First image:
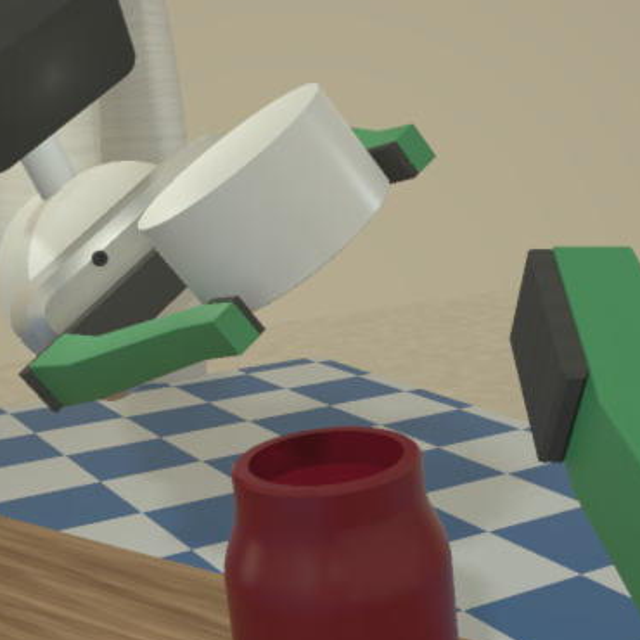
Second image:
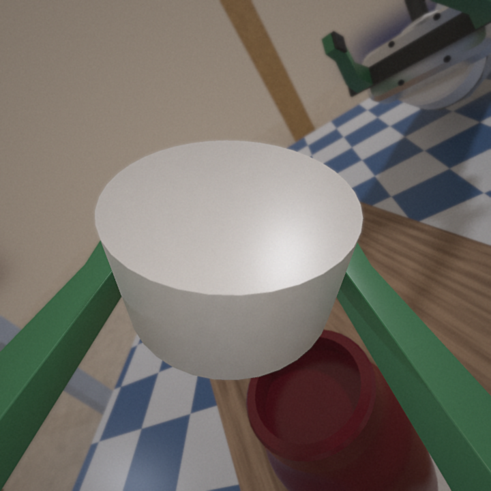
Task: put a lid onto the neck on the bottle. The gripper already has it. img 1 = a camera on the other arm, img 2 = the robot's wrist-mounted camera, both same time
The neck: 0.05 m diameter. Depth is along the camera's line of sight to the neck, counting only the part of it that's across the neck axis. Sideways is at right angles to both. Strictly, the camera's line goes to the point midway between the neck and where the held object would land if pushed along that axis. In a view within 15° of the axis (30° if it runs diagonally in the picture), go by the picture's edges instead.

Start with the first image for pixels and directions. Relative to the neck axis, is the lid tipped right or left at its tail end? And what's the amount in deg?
left, 31°

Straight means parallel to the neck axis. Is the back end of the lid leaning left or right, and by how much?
Left, 31°

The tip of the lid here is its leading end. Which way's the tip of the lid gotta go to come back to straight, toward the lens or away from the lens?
Toward

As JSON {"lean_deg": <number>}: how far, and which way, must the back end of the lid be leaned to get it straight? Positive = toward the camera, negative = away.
{"lean_deg": -8}

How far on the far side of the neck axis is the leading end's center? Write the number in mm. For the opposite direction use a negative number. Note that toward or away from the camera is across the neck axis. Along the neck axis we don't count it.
1.0
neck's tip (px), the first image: [325, 456]
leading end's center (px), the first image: [299, 247]
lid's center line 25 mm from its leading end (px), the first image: [237, 168]
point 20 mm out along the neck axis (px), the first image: [317, 383]
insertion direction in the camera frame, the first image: [0.11, 0.97, 0.24]
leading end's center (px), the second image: [230, 282]
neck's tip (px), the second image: [304, 383]
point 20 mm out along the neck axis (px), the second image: [281, 352]
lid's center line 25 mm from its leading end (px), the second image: [231, 210]
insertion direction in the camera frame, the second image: [0.48, 0.74, 0.48]
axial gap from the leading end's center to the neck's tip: 55.4 mm
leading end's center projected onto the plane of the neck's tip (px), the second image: [305, 386]
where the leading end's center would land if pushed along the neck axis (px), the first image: [321, 455]
